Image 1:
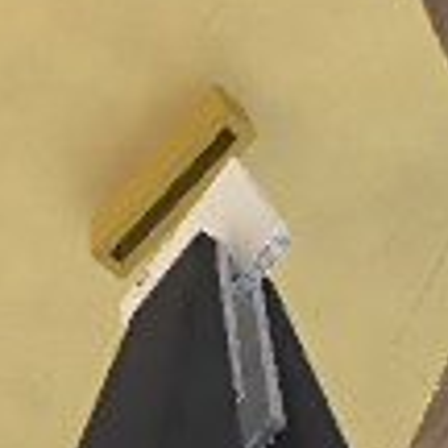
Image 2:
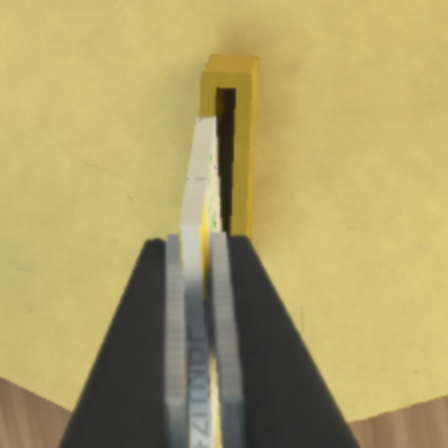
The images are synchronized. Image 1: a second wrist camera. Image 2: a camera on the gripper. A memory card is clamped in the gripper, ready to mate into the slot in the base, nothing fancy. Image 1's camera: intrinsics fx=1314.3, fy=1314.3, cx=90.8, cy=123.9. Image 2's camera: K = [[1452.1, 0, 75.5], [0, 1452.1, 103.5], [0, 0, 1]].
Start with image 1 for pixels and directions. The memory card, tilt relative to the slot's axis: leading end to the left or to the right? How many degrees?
2° left
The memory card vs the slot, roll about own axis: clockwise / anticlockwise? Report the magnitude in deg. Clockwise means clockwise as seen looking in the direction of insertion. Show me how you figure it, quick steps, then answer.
Across its leading end, its midline runs from [126, 308] to [238, 160]
Matched to the slot, that would run from [120, 304] to [244, 164]
So it's rolled about 4° anticlockwise
=> 4° anticlockwise
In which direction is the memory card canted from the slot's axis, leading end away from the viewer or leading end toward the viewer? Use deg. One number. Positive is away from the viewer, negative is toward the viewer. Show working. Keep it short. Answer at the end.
If it were straight, the memory card would be seen about 23° from end-on
It's seen about 18° from end-on
Its tail end leans 23 - 18 = 5° toward the viewer, so its leading end points away from the viewer
=> 5
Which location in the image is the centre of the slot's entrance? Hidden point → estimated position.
[172, 196]
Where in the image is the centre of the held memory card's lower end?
[181, 235]
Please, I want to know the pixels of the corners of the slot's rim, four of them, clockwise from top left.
[225, 125], [239, 137], [121, 264], [108, 253]
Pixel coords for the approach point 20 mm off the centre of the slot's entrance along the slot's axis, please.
[186, 254]
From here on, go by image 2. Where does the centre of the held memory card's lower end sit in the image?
[211, 215]
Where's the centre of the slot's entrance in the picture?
[222, 183]
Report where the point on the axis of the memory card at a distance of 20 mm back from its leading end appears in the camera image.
[202, 289]
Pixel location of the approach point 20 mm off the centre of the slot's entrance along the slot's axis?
[206, 232]
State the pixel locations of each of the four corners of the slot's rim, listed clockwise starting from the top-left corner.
[215, 87], [236, 88], [229, 277], [209, 276]
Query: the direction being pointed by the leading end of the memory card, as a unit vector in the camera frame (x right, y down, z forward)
[0.13, -0.31, 0.94]
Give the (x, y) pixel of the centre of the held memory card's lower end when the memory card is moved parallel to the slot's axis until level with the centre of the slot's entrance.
[222, 183]
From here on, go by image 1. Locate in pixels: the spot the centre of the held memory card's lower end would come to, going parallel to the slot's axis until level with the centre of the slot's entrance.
[172, 196]
